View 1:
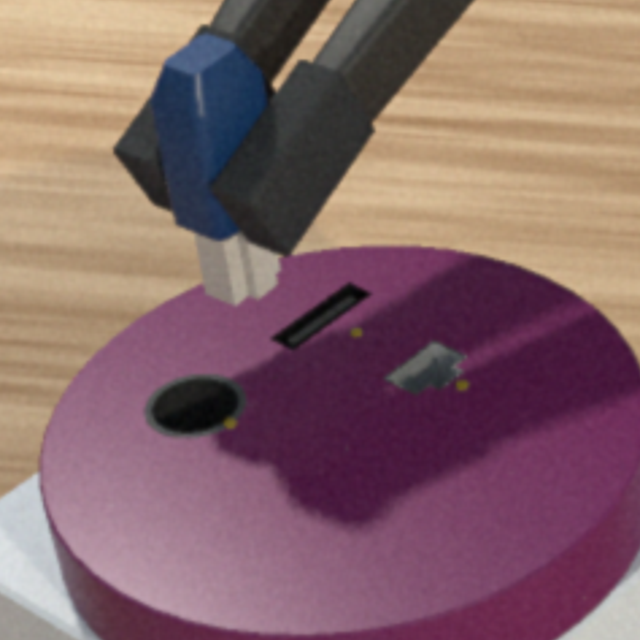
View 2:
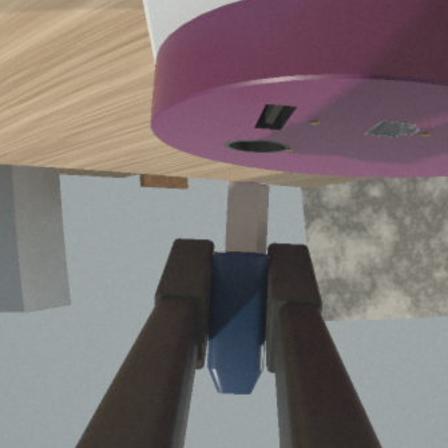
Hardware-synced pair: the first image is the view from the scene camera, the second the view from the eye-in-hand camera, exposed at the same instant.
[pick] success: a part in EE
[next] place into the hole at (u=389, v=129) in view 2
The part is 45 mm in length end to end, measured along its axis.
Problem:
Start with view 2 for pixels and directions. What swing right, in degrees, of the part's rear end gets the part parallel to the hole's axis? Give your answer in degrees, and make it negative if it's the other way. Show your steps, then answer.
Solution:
Leading end at (244, 185)
30 mm back along its center line: (237, 320)
If it were straight, that would be at (237, 320)
The difference has a component of 0.0 px right
At about 4.5 px/mm, that's 0.0 / 4.5 = 0.0 mm
Its rear end leans asin(0.0 / 30) = 0° that way
Final answer: 0
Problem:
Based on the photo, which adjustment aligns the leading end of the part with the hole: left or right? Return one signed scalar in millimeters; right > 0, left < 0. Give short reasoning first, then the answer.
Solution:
Leading end at (244, 185), hole at (389, 129)
Gap along the axis ≈ 12.6 mm
Pushed straight in, it lands at (246, 129)
Its miss has a component of 143.3 px left
Scale that way ≈ 4.61 px/mm
Offset = 143.3 / 4.61 = 31.1 mm
Final answer: 31.1
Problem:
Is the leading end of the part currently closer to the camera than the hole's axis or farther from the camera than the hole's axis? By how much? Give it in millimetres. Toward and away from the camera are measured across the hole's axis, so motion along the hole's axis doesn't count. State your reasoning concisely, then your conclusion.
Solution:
View 2: leading end at (244, 185), hole at (389, 129)
View 1: leading end at (243, 283), hole at (425, 367)
Let g be the gap along the axis, d the offset away from view 2's camera, and s the offset to the right in view 2
s ≈ -31.1 mm
In view 2 it looks 12.5 mm out along the axis: 0.97 g + 0.24 d + 0.03 s = 12.5
In view 1 it looks 18.4 mm out along the axis: 0.79 g - 0.5 d - 0.36 s = 18.4
Solving: g = 12.5 mm, d = 5.4 mm
Final answer: 5.4 mm farther
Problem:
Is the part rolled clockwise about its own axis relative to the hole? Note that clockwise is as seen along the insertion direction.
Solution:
No
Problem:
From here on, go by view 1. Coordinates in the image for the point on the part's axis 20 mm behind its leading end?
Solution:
(224, 185)
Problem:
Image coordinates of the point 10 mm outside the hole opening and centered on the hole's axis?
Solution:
(418, 321)
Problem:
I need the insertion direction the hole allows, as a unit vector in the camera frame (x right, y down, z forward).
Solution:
[0.04, 0.75, 0.66]
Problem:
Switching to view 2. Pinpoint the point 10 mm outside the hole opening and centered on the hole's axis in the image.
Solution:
(388, 175)
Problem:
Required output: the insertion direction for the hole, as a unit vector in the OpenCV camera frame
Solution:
[0.05, -1.00, 0.03]
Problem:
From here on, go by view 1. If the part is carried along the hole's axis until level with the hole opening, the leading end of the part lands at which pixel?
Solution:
(254, 341)
